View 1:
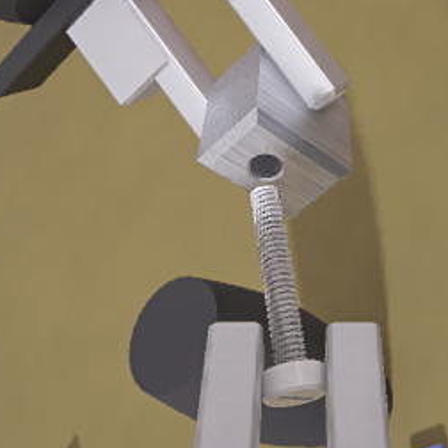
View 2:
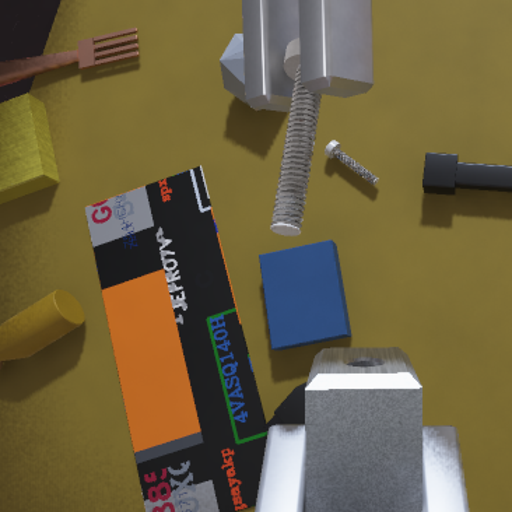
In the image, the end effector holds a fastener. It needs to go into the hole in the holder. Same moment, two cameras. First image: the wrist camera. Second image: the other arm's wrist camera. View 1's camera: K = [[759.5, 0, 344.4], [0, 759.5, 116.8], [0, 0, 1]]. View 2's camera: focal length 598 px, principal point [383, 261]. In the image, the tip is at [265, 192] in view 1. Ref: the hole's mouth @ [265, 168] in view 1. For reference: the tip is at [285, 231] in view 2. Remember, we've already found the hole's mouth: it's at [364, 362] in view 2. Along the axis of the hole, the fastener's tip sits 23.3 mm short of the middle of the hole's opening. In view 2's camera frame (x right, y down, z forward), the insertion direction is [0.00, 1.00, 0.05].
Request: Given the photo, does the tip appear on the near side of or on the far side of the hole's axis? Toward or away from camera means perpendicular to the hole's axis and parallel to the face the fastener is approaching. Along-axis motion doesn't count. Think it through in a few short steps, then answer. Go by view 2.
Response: View 2: tip at [285, 231], hole at [364, 362]
View 1: tip at [265, 192], hole at [265, 168]
Let g be the gap along the axis, d the offset away from view 2's camera, and s the offset to the right in view 2
s ≈ -13.1 mm
In view 2 it looks 20.6 mm out along the axis: 0.98 g + 0.22 d + 0.01 s = 20.6
In view 1 it looks 0.2 mm across the axis (right is positive): 0.82 d - 0.57 s = 0.2
Solving: g = 23.1 mm, d = -8.9 mm
=> Near side
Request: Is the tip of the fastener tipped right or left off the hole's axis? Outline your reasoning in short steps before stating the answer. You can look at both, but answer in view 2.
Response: Tip at [285, 231]
20 mm back along its center line: [303, 119]
If it were straight, that would be at [284, 104]
The difference has a component of 16.7 px right
At about 6.19 px/mm, that's 16.7 / 6.19 = 2.7 mm
Its tail end leans asin(2.7 / 20) = 8° that way, so its tip points left
=> Left
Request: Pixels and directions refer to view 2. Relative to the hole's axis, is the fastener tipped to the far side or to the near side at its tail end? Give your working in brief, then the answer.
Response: If it were straight, the fastener would be seen about 90° from end-on
It's seen about 108° from end-on
Its tail end leans 108 - 90 = 18° to the far side, so its tip points to the near side
=> Far side
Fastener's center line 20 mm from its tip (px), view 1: [282, 308]
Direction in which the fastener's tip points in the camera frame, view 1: [-0.19, -0.82, 0.53]
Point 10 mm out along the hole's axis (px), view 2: [364, 306]
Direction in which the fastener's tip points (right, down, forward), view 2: [-0.10, 0.95, -0.28]
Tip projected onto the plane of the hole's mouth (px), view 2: [287, 375]
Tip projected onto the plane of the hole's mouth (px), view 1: [270, 106]
